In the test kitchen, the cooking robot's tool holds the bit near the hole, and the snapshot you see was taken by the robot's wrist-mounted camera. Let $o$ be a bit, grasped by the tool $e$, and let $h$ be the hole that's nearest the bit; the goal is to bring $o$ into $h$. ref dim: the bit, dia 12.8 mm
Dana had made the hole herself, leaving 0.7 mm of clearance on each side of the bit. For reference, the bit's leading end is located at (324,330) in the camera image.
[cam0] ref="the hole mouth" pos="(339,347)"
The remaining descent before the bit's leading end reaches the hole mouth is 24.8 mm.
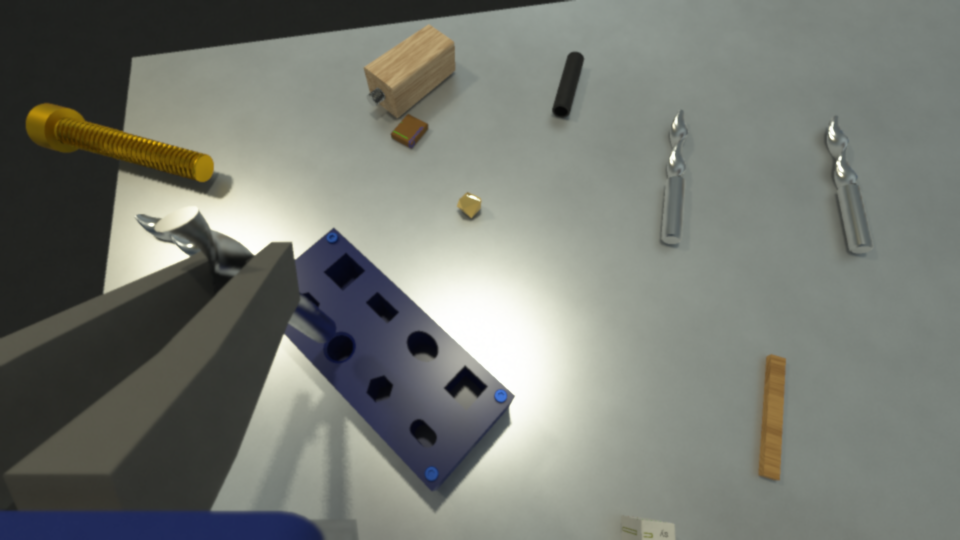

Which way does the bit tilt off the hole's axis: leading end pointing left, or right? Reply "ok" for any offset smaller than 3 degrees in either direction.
Right
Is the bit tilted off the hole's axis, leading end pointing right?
Yes
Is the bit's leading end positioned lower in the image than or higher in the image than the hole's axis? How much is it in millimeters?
Higher, 2 mm
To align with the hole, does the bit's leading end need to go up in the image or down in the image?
Down
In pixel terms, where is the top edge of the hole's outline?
(341,334)
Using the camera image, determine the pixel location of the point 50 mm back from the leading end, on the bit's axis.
(275,293)
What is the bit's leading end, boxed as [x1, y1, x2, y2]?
[314, 320, 334, 341]
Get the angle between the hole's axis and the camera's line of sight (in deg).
21 degrees
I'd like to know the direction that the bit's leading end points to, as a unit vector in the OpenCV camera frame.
[0.10, 0.41, 0.91]
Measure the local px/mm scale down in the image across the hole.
1.9
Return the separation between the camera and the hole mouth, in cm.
26.7 cm
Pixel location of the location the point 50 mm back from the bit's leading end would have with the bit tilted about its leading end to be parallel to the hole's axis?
(289,293)
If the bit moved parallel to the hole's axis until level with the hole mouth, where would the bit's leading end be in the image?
(337,344)
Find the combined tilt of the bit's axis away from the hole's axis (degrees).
6 degrees
